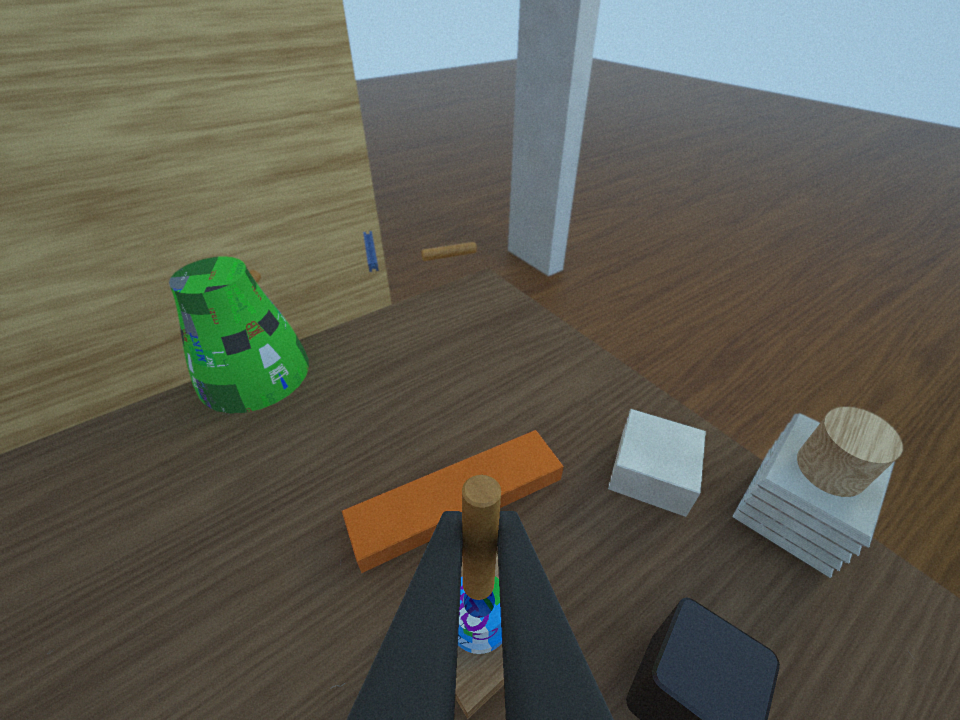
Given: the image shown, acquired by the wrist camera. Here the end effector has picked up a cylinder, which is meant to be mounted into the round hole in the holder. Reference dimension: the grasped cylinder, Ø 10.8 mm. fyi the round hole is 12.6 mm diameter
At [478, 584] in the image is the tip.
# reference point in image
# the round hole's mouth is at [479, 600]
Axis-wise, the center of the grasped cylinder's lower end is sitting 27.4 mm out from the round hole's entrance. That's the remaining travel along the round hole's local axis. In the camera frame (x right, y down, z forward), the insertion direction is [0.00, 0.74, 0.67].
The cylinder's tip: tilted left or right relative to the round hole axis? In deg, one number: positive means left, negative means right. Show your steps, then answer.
Tip at [478, 584]
50 mm back along its center line: [481, 494]
If it were straight, that would be at [477, 509]
The difference has a component of 3.6 px right
At about 3.65 px/mm, that's 3.6 / 3.65 = 1.0 mm
Its tail end leans asin(1.0 / 50) = 1° that way, so its tip points left
Answer: 1

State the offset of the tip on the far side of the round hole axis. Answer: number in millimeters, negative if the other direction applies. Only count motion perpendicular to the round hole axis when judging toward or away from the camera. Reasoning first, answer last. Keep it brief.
Tip at [478, 584], round hole at [479, 600]
Gap along the axis ≈ 27.4 mm
Pushed straight in, it lands at [478, 613]
Its miss has a component of 13.3 px to the near side
Scale that way ≈ 2.77 px/mm
Offset = 13.3 / 2.77 = 4.8 mm
Answer: -4.8

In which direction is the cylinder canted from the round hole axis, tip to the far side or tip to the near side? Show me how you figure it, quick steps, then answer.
If it were straight, the cylinder would be seen about 21° from end-on
It's seen about 27° from end-on
Its tail end leans 27 - 21 = 6° to the far side, so its tip points to the near side
Answer: near side
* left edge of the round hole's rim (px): [463, 600]
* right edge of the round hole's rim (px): [494, 600]
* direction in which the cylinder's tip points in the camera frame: [-0.02, 0.80, 0.60]
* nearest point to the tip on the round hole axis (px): [478, 570]
